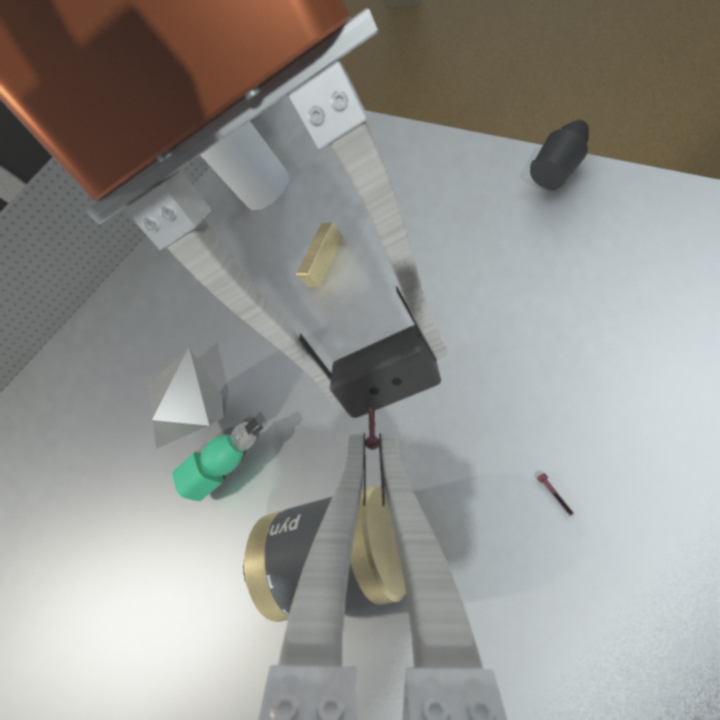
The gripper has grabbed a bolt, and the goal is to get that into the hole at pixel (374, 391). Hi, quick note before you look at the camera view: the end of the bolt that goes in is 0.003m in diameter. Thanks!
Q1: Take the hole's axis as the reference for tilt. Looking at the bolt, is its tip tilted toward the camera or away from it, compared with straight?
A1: away
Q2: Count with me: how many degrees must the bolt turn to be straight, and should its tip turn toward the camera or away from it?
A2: 6 degrees, toward the camera.
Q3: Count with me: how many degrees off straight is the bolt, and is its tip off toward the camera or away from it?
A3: 6 degrees, away from the camera.
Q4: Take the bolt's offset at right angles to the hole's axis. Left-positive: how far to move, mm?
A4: -1.3 mm
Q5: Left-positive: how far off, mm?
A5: 1.3 mm
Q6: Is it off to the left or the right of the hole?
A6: left
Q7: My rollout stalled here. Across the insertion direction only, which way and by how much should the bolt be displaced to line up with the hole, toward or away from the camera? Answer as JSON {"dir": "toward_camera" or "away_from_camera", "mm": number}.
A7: {"dir": "toward_camera", "mm": 10.9}
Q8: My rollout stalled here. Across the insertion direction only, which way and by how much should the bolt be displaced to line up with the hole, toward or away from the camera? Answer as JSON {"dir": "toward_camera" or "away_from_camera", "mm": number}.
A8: {"dir": "toward_camera", "mm": 10.9}
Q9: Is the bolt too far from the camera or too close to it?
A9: Too far from the camera, by 10.9 mm.
